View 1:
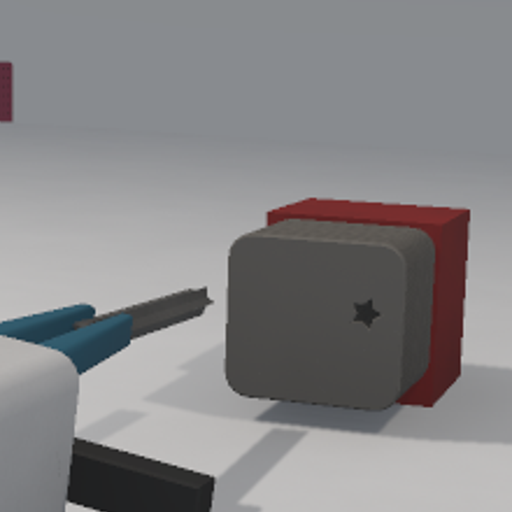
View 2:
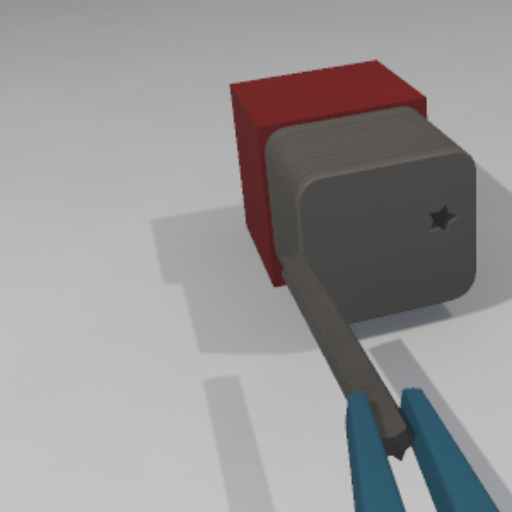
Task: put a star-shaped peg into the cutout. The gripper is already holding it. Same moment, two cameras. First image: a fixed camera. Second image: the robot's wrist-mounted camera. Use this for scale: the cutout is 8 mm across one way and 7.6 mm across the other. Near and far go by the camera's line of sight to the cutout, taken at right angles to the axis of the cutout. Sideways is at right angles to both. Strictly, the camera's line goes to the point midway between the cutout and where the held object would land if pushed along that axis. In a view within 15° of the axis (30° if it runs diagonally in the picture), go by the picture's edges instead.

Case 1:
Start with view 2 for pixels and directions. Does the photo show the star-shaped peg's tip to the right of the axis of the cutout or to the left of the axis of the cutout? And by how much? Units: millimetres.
35 mm left
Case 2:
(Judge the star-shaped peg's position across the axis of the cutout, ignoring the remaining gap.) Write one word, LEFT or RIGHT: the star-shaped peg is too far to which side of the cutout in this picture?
LEFT
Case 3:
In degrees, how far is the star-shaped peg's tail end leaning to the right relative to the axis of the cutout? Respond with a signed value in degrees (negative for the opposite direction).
1
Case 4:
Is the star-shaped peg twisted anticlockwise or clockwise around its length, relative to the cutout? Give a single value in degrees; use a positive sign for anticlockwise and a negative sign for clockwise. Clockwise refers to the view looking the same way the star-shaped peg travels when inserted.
-7
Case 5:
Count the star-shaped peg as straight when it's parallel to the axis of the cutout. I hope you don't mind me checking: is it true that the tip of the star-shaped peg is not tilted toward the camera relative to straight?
Yes
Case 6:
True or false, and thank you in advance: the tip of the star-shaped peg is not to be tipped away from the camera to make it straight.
True
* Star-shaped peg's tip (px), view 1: (200, 299)
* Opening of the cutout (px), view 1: (365, 314)
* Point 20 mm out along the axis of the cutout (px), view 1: (345, 327)
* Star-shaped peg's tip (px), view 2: (294, 263)
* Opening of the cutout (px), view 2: (442, 219)
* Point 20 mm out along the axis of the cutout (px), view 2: (474, 254)
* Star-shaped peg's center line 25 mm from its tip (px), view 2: (322, 313)
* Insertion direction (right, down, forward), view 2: [-0.11, -0.26, 0.96]
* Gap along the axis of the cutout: 9 mm
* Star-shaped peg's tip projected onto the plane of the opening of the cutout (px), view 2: (285, 246)
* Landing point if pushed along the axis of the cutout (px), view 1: (213, 294)
